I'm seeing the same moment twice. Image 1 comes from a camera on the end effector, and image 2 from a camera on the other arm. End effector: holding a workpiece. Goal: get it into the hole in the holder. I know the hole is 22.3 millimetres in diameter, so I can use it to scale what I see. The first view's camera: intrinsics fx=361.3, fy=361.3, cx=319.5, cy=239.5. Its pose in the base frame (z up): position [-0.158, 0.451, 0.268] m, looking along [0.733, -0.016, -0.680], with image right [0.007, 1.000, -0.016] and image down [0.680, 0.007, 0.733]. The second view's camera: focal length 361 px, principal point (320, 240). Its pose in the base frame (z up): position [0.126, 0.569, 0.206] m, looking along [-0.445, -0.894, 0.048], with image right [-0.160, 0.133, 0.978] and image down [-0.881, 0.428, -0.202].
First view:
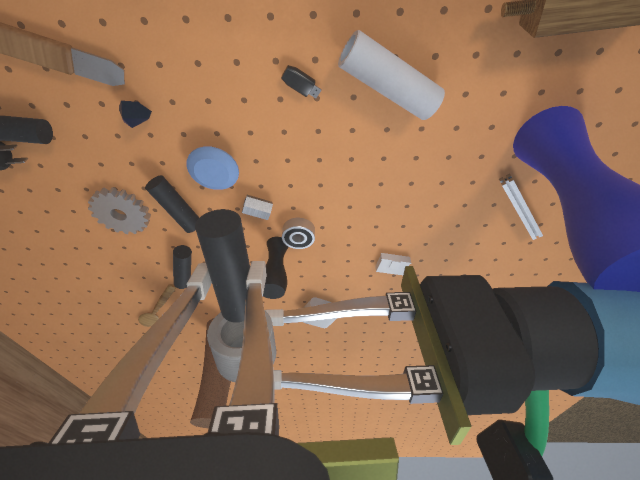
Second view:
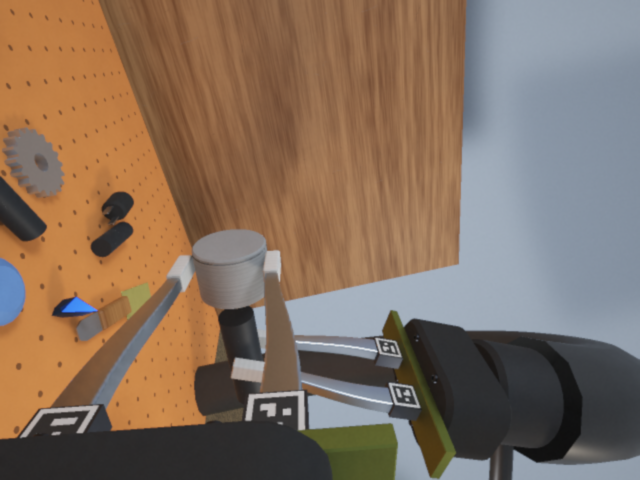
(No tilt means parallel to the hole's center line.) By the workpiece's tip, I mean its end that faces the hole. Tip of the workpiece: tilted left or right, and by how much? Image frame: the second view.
Left by 3°
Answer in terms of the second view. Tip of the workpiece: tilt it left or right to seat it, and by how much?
Right by 3°
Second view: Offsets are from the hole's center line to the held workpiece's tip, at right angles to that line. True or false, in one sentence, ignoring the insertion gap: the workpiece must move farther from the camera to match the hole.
True, it must move farther from the camera.
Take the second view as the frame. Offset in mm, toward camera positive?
1.1 mm
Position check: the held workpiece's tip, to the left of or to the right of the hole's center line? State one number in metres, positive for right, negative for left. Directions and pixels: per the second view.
-0.0022
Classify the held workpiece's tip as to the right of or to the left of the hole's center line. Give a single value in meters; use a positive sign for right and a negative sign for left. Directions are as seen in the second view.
-0.0022
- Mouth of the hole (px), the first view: (240, 328)
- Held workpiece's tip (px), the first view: (239, 307)
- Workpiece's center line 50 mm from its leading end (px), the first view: (222, 238)
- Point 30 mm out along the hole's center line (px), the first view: (231, 292)
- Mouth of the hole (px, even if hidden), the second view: (236, 288)
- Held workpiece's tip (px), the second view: (235, 315)
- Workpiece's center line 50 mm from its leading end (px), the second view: (250, 381)
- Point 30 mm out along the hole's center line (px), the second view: (242, 333)
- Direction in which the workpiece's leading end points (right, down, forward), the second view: [-0.07, -0.90, -0.44]
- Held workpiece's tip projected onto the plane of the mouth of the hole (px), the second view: (232, 290)
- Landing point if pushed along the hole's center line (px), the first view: (243, 325)
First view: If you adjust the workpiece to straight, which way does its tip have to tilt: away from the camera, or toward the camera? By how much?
Toward the camera, 2 degrees
